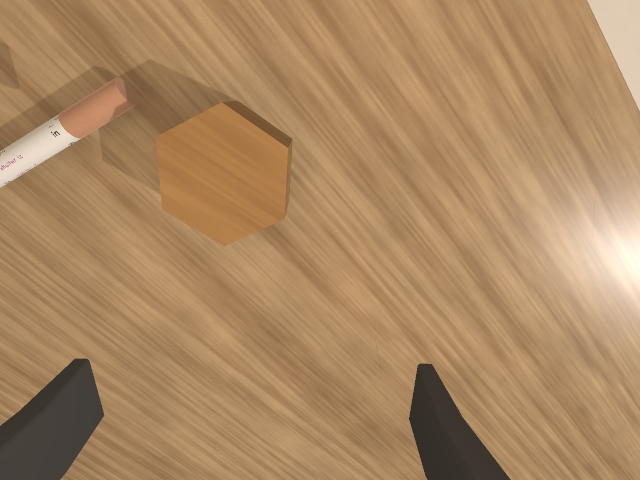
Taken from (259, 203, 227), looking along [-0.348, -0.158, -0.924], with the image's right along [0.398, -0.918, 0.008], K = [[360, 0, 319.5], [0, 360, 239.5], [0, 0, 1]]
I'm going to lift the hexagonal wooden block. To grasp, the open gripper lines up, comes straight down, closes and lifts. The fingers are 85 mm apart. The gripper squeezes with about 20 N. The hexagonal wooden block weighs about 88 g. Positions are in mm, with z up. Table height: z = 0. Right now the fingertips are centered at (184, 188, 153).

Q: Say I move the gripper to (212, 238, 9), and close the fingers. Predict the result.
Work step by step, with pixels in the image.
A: Open fingertips: (157, 142) and (302, 146)
Their height above the table: 9 mm
Way in: clear.
The fingers overlap it by 28 mm from their tips.
Width at the pads: 67 mm
Once gripped, the pads press on it head-on.
Weight: about 88 g
Center of mass: (230, 172), 15 mm horizontally from the middle of where it's gripped
The pads can hold that.
Answer: It's held firmly, and lifts cleanly.
